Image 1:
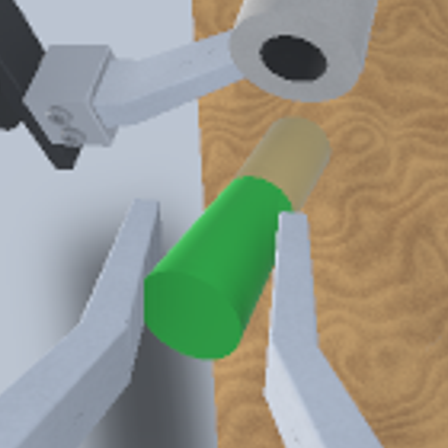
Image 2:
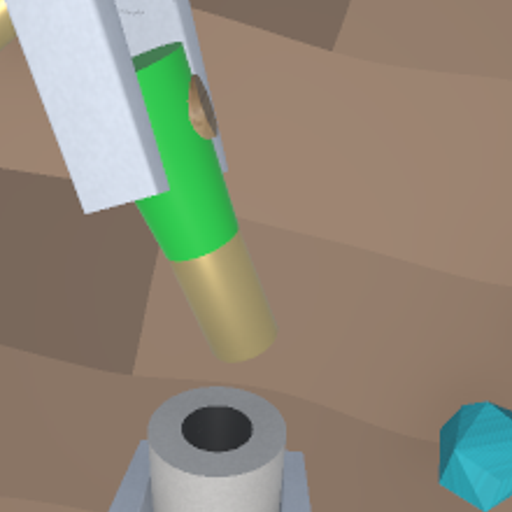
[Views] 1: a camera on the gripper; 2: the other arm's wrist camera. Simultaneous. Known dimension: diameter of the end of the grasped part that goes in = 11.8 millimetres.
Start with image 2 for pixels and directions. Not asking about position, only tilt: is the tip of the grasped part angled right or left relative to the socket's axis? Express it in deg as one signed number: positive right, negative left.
22

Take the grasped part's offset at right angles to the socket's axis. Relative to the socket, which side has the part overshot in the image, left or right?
Right

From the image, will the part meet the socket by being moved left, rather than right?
Yes

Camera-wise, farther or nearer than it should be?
Farther

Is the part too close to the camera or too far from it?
Too far

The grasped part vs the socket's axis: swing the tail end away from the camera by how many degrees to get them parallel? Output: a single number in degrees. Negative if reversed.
1

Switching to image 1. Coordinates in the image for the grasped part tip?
[299, 144]

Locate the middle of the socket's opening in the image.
[293, 59]

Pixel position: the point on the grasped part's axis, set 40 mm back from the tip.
[202, 294]

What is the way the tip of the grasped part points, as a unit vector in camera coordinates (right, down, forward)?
[0.37, -0.50, 0.78]

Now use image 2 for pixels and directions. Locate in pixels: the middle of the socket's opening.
[217, 427]

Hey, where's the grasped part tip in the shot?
[245, 341]

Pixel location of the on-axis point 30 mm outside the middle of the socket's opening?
[219, 273]

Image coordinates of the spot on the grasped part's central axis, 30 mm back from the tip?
[173, 173]

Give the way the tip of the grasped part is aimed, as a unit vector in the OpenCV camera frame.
[0.35, 0.76, 0.55]

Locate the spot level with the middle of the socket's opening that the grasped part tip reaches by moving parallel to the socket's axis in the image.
[242, 414]

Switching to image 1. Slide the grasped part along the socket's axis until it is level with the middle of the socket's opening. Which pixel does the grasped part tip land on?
[319, 75]

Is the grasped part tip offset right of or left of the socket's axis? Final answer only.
Right

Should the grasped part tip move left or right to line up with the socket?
Left
